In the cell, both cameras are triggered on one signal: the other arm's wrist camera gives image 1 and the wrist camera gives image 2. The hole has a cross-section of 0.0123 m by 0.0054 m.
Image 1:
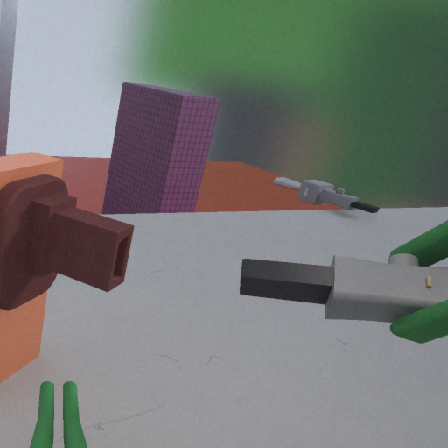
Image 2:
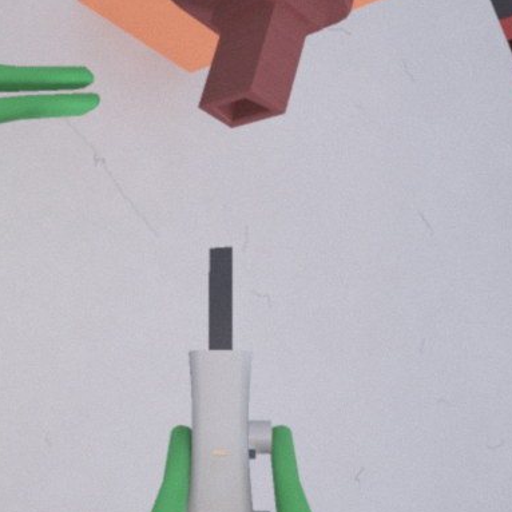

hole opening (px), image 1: (121, 258)
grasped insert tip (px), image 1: (240, 278)
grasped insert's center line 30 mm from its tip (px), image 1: (393, 294)
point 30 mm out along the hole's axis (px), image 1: (236, 299)
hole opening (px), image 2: (240, 110)
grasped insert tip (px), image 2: (221, 254)
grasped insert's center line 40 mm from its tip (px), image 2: (220, 487)
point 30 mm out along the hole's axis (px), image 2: (198, 255)
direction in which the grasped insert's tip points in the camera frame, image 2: [0.00, -0.96, 0.27]
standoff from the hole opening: 29.4 mm
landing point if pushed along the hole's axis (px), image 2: (261, 109)
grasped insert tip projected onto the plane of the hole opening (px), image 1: (126, 240)

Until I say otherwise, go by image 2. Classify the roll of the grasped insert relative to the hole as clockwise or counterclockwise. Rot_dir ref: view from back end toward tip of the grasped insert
counterclockwise

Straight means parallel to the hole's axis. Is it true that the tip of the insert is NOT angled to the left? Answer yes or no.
no

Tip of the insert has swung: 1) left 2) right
1

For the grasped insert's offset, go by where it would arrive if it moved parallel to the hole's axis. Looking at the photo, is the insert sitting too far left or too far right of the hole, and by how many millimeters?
Too far right, 3.8 mm

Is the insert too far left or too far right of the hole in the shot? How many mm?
Right, 3.8 mm

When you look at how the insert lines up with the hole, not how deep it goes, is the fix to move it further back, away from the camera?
Yes

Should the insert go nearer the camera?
No
